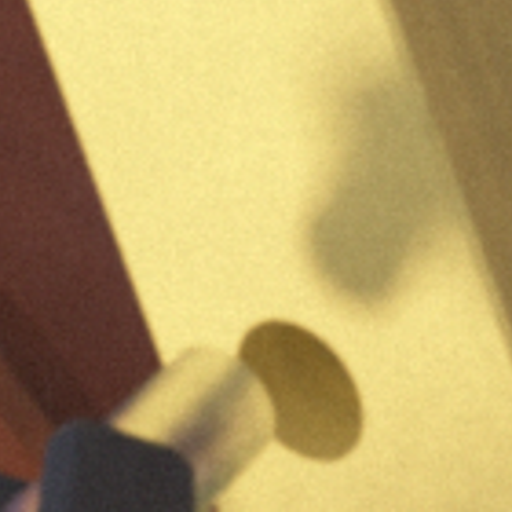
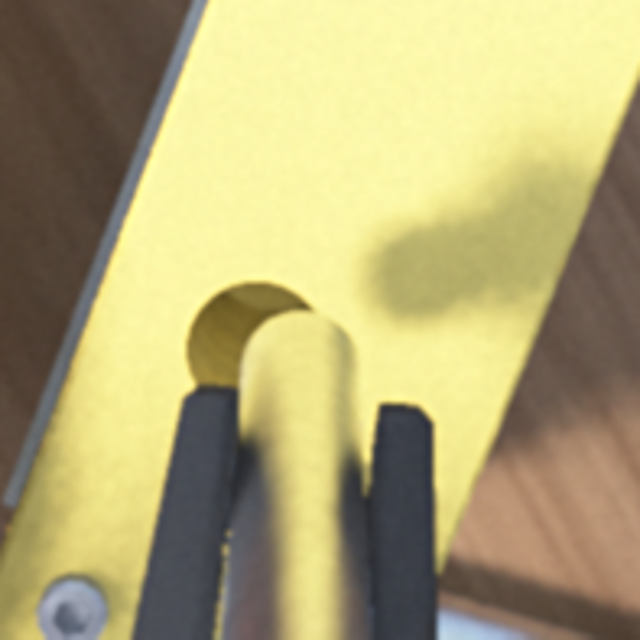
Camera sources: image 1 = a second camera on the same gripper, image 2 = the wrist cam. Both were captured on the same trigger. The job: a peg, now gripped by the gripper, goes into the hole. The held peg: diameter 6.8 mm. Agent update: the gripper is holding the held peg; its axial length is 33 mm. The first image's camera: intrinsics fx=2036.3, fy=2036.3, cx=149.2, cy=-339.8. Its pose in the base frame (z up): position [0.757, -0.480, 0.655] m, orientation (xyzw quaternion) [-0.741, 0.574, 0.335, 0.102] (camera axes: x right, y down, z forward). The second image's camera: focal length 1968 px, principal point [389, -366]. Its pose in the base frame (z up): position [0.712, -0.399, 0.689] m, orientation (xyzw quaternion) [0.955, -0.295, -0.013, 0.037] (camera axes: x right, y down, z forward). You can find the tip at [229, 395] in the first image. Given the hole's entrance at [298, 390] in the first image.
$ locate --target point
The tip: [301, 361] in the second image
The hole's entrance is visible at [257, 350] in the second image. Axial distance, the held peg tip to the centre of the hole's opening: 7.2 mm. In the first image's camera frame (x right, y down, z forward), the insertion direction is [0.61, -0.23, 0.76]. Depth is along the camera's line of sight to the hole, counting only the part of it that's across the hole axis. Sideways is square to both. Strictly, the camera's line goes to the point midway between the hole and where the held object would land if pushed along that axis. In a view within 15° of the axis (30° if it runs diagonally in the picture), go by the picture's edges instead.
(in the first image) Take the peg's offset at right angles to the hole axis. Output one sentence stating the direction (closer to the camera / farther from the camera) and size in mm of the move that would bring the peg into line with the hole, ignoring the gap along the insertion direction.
Move it 3.4 mm farther from the camera.
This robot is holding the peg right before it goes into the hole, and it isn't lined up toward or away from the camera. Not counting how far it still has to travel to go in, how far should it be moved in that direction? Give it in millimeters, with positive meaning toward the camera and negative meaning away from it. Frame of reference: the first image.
-3.4 mm
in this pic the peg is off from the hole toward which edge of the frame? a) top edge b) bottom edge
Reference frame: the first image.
a
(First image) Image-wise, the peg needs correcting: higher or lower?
Lower
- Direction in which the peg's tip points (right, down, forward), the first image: [0.58, -0.23, 0.78]
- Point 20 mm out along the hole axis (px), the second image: [229, 522]
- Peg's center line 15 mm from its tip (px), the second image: [298, 502]
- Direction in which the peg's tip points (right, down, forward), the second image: [-0.04, -0.10, 0.99]
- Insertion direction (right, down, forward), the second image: [0.00, -0.08, 1.00]
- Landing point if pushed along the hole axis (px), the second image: [307, 309]
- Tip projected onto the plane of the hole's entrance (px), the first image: [303, 331]
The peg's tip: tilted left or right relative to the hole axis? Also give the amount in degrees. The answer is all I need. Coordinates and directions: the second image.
2° left
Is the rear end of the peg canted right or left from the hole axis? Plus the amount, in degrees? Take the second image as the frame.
2° right
